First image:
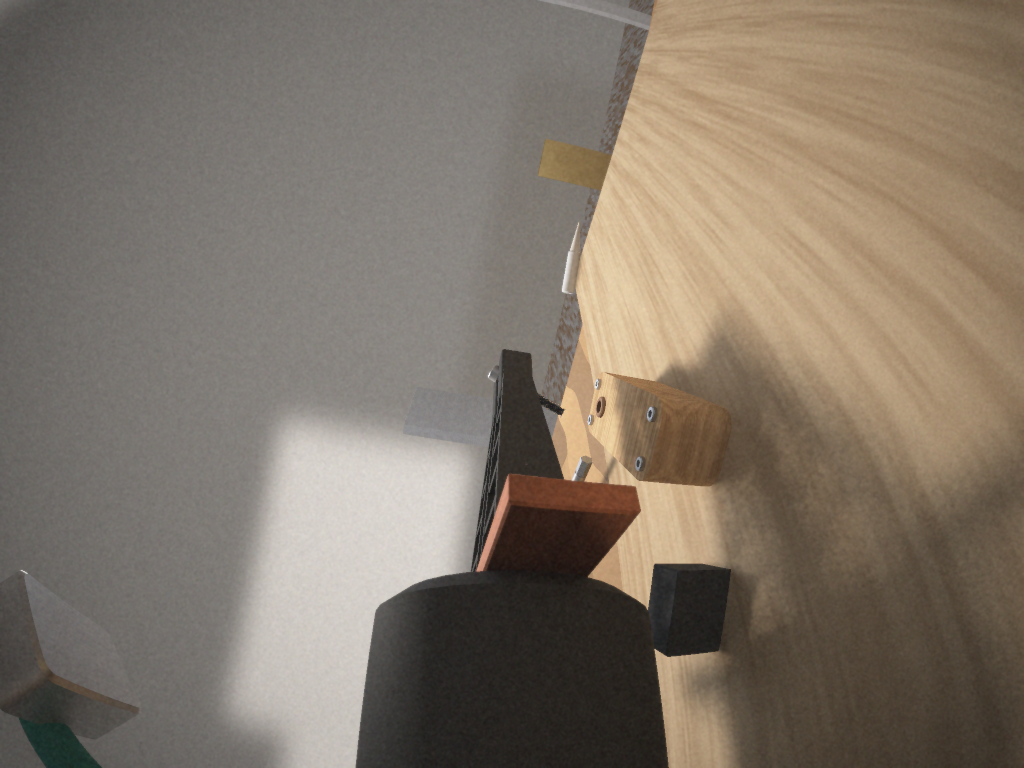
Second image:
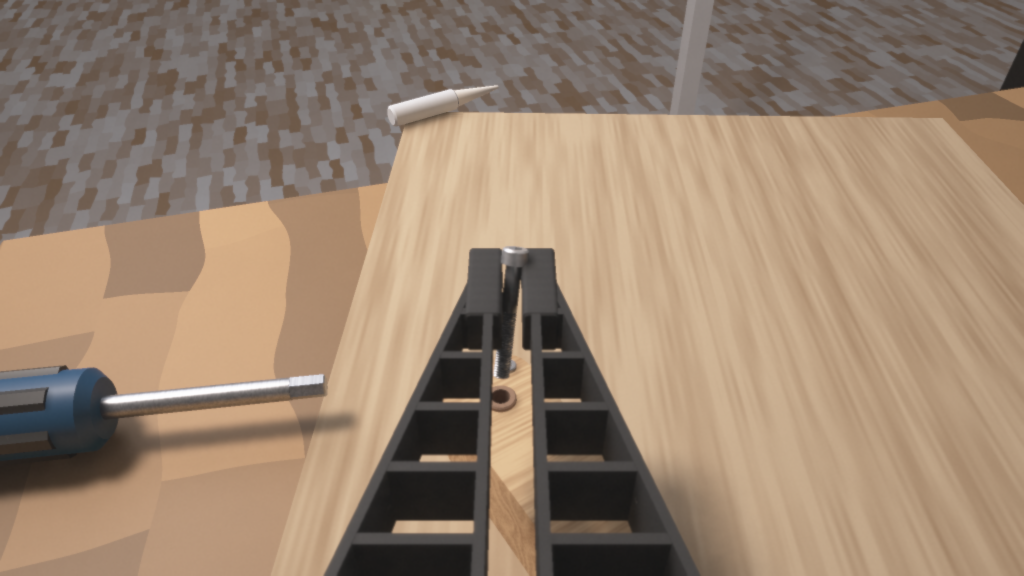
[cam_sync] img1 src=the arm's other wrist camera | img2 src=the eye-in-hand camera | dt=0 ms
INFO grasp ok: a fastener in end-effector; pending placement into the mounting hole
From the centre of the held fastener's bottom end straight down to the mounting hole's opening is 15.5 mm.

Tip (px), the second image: (501, 376)
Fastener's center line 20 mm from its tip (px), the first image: (518, 386)
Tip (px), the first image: (563, 413)
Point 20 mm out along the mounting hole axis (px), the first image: (550, 399)
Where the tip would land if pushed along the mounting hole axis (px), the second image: (502, 417)
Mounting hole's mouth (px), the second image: (500, 396)

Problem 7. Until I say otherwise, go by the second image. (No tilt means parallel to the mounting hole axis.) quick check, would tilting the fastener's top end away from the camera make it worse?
yes
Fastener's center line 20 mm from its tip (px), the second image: (510, 297)
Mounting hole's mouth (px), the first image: (598, 406)
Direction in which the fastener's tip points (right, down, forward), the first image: [0.85, 0.50, -0.15]

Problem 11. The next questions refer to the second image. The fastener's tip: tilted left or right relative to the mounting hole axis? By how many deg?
7° left

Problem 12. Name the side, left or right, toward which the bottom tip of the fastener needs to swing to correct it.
right

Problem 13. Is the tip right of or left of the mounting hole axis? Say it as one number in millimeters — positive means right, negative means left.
0.3

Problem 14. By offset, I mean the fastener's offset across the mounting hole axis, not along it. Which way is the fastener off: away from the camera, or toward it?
toward

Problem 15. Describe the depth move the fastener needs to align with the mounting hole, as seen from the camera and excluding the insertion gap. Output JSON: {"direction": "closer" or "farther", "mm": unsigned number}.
{"direction": "farther", "mm": 7.2}
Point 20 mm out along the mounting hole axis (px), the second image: (499, 342)
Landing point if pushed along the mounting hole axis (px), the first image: (601, 418)

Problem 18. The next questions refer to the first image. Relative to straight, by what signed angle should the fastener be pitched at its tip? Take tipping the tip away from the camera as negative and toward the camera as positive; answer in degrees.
-15°

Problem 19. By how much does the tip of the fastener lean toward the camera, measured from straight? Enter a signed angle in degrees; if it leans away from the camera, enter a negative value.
15°
